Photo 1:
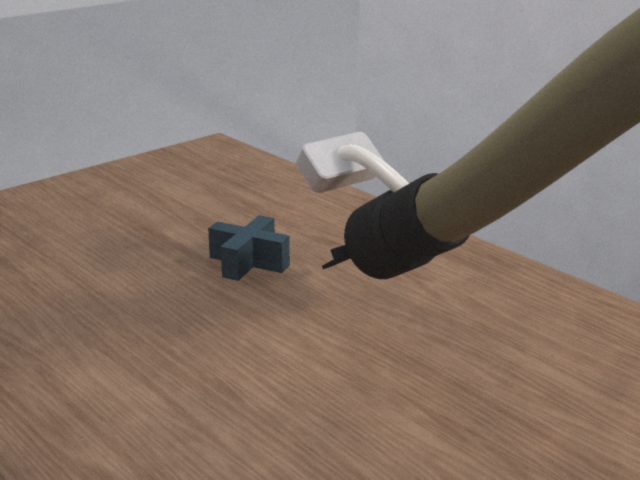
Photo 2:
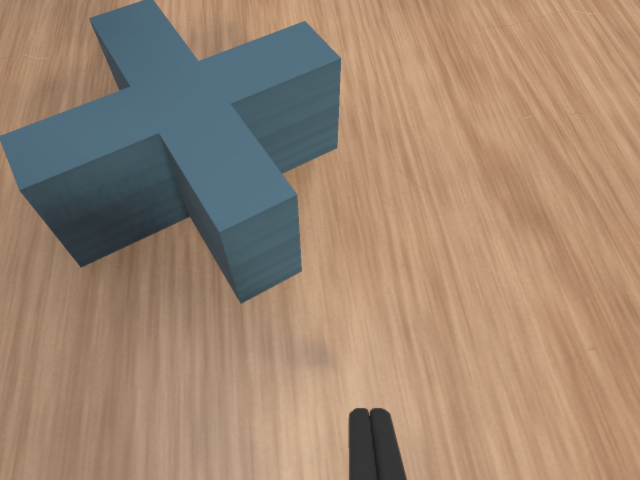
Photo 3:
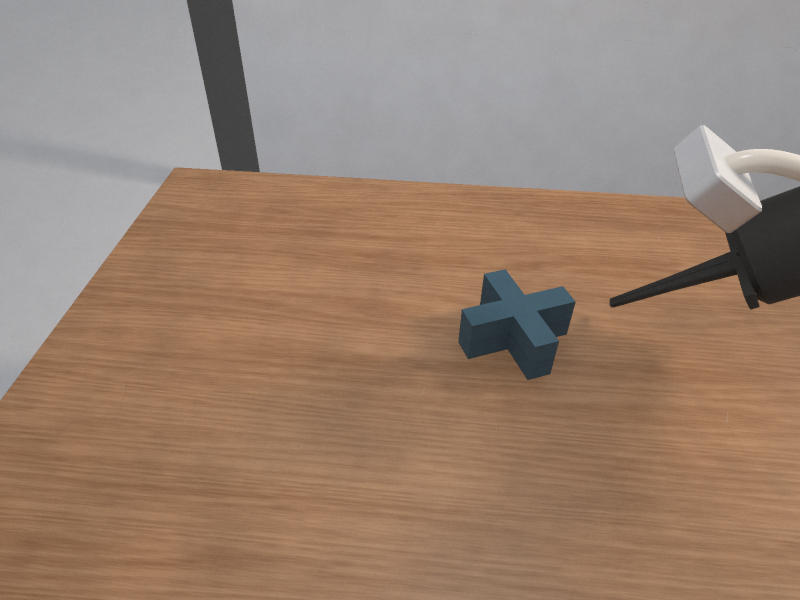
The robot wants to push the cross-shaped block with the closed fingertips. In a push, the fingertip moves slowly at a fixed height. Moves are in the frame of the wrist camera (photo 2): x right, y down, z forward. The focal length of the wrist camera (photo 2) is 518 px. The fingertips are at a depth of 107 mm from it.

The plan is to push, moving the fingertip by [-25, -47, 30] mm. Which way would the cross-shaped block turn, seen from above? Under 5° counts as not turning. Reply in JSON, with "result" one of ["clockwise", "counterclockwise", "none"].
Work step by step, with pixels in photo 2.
The push goes from [369, 414] to [264, 198].
In photo 2, it goes mostly up.
The center of mass is at [194, 143]. Projected to the push's height, it's at [197, 156].
The push's line passes right of the center of mass.
Pushing up, right of the center of mass, turns it counterclockwise.
Answer: {"result": "counterclockwise"}
